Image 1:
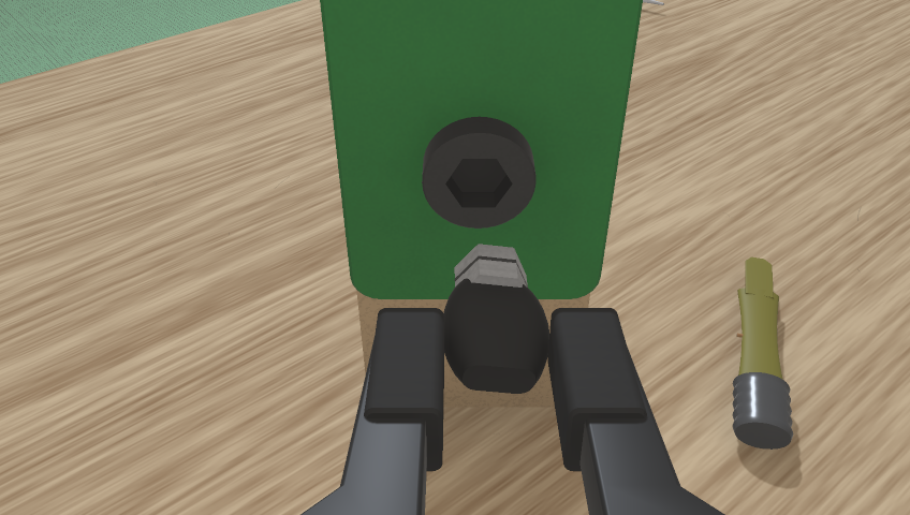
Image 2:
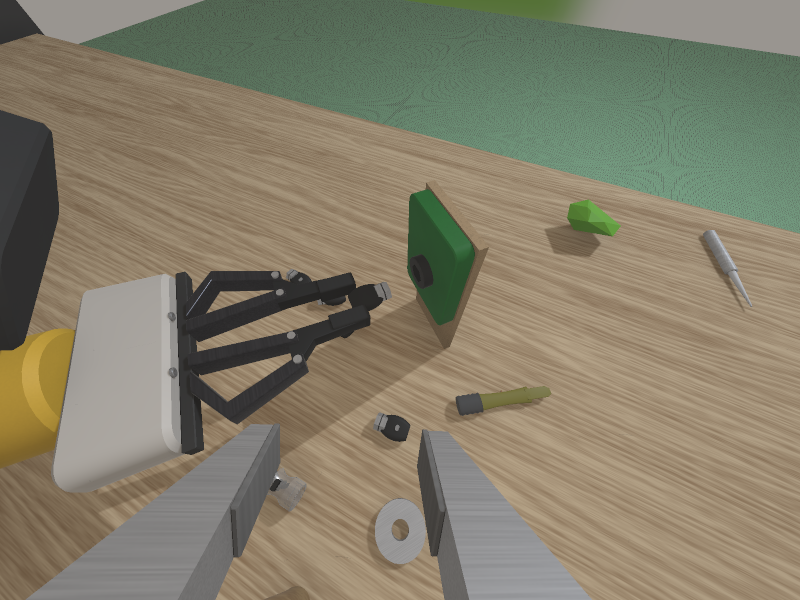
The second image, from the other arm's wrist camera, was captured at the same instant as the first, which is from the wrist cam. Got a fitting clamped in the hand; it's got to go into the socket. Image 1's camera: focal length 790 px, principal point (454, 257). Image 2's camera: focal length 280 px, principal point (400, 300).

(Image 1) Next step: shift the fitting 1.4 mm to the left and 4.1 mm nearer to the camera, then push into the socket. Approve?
Not yet. Roll the fitting 8° anticlockwise, as seen from its back end. Then make that move, and guide it straight in.
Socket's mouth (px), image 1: (479, 183)
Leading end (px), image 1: (490, 268)
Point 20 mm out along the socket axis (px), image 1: (481, 244)
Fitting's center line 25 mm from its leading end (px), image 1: (498, 369)
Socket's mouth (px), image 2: (416, 273)
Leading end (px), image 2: (388, 289)
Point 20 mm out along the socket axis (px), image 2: (389, 283)
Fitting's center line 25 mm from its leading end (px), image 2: (353, 302)
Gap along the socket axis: 22.1 mm
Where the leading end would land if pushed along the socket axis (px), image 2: (417, 278)
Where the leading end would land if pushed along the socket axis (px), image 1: (486, 200)
